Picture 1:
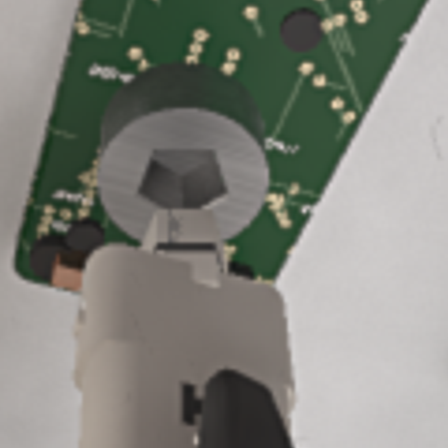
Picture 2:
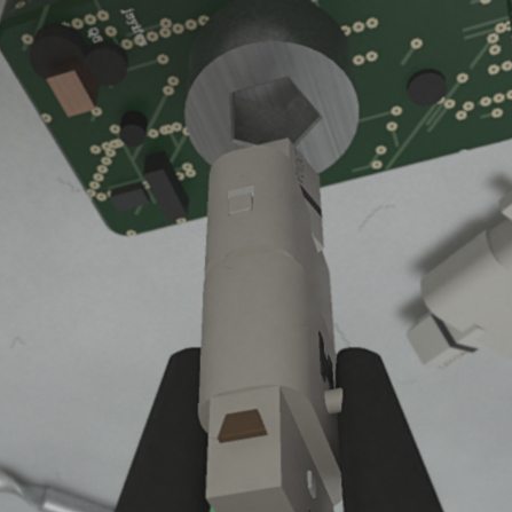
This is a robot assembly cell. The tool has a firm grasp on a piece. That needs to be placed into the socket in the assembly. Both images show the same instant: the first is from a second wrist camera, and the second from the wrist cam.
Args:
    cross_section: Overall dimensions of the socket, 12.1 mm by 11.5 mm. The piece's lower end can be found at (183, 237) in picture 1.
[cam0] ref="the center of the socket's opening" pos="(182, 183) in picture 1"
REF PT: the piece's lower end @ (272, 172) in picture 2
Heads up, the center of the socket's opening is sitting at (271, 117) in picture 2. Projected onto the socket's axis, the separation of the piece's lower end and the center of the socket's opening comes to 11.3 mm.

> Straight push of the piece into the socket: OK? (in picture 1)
Yes. It's lined up and straight, so slide it straight in.
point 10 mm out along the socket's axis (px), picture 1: (183, 230)
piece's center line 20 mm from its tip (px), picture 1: (185, 350)
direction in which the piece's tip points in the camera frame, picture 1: [0.00, -0.73, 0.68]
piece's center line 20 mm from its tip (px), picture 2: (273, 287)
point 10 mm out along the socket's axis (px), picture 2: (272, 165)
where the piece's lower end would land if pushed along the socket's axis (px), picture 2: (271, 117)
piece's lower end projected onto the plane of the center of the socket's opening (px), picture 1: (182, 184)
